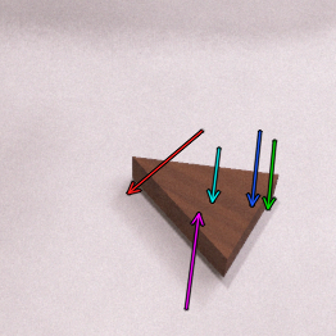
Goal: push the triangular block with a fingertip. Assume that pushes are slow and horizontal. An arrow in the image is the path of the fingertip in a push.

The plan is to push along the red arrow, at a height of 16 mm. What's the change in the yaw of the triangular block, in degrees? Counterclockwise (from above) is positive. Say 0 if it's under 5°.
29
